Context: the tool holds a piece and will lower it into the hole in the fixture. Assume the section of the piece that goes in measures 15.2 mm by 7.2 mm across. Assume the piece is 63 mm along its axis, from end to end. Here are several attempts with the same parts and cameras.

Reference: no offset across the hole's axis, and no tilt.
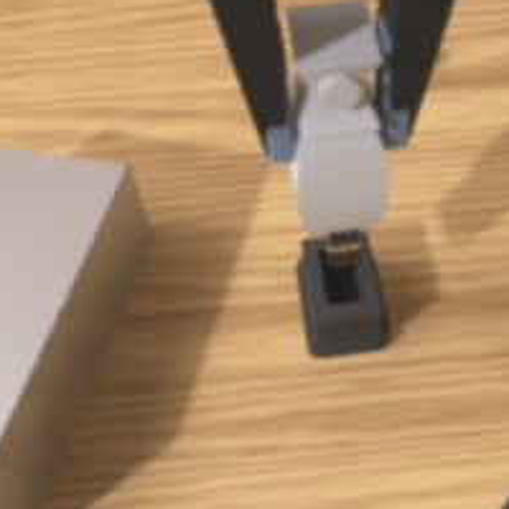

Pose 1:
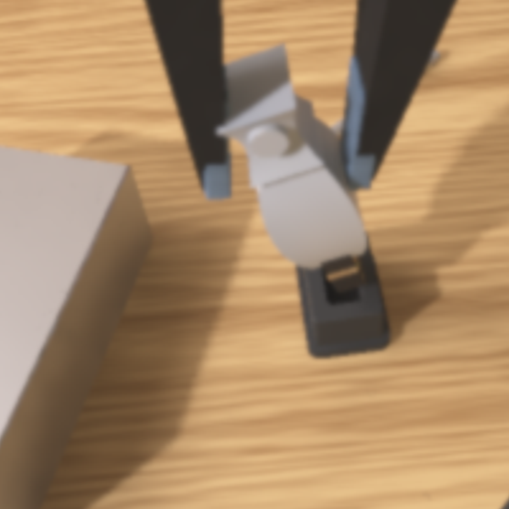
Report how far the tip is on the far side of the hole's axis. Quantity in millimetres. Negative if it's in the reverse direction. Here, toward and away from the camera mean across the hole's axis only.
-1.6

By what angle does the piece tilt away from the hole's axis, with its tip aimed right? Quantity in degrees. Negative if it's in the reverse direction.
+15

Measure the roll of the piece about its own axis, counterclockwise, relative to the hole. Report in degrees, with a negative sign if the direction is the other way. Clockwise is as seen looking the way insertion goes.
0

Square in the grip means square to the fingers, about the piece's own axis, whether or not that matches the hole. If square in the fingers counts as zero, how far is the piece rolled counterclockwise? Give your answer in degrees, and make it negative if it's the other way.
0

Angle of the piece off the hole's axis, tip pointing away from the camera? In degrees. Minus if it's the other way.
+1
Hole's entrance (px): (341, 274)
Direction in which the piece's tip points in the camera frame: [0.31, 0.55, 0.78]

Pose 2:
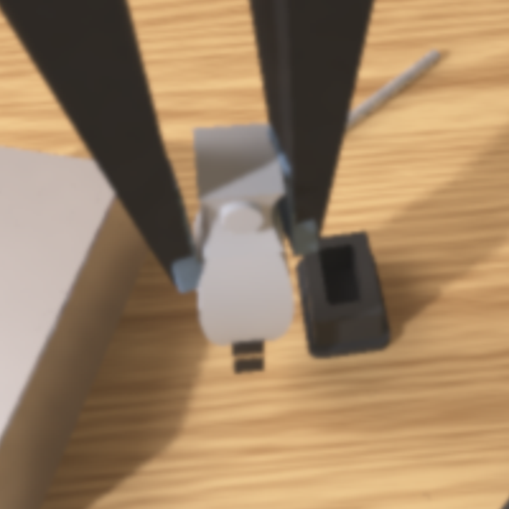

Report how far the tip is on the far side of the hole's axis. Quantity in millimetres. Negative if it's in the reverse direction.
-17.5

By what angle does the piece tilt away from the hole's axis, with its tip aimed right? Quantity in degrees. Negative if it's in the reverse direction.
-5

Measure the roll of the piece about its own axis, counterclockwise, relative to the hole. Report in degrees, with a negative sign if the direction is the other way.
0

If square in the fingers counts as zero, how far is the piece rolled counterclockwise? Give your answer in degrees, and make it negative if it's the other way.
-12

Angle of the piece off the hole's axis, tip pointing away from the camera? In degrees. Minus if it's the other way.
-2
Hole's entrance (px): (341, 274)
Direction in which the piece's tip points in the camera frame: [-0.04, 0.63, 0.77]
